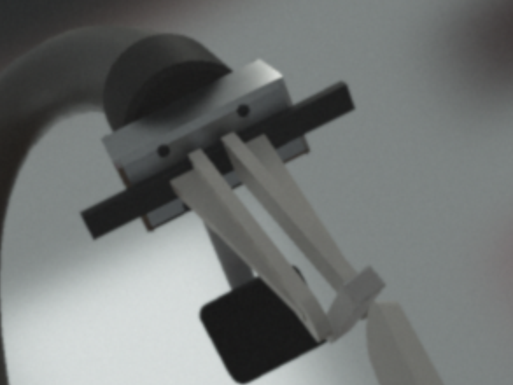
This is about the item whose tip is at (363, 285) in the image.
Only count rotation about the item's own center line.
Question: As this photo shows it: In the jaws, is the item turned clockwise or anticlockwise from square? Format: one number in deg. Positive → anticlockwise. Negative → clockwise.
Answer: 10.1
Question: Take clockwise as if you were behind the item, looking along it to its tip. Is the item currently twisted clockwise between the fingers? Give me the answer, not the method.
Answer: Yes
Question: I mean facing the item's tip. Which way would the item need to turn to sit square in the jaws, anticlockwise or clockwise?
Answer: Clockwise
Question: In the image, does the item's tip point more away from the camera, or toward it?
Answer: Toward
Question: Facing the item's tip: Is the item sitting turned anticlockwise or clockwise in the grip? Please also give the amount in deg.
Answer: Anticlockwise, 10.1°
